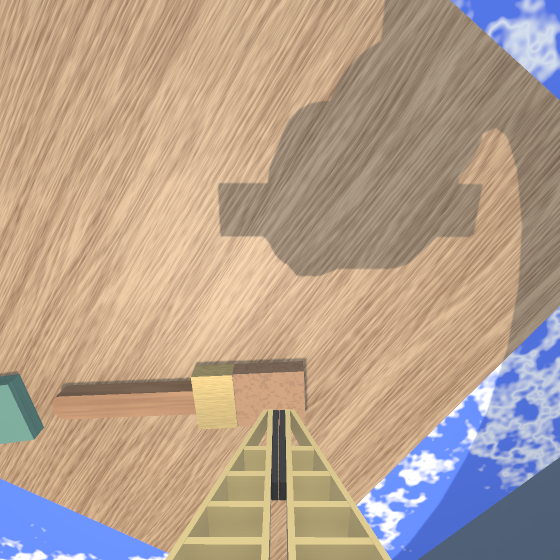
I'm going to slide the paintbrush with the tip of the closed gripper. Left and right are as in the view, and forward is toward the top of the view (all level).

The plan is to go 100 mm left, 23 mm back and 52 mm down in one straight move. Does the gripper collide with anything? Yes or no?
No
